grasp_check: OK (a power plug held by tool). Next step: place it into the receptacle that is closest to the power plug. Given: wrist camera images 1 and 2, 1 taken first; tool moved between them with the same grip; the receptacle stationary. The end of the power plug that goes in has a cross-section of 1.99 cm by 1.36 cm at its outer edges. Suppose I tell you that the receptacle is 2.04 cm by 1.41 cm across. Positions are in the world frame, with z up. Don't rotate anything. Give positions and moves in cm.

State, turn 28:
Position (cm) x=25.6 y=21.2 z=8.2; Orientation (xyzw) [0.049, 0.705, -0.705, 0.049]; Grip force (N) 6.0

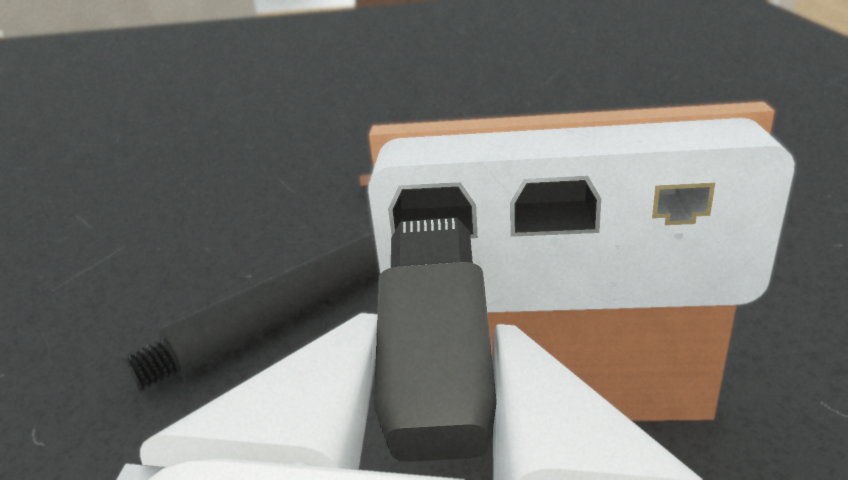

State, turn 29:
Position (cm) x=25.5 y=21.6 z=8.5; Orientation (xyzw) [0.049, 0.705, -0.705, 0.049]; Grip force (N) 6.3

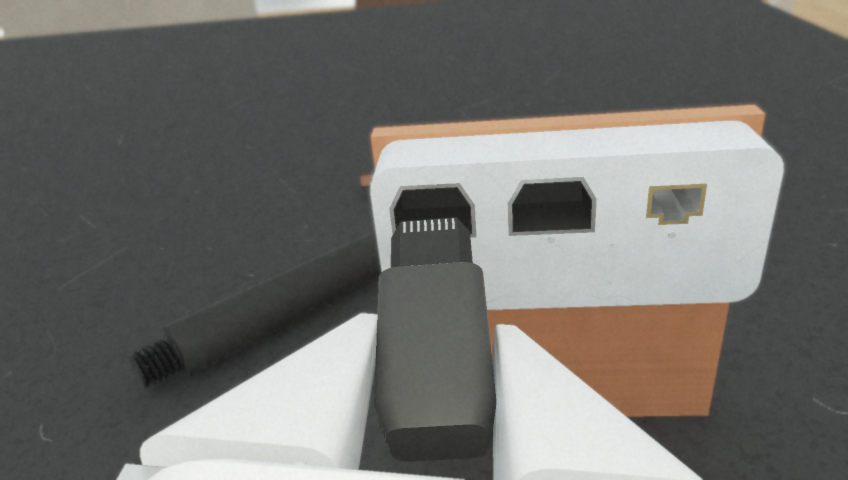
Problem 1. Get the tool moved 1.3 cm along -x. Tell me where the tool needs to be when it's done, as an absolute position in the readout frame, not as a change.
x=24.2 y=21.6 z=8.5
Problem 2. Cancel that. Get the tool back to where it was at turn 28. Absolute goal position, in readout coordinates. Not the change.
x=25.6 y=21.2 z=8.2
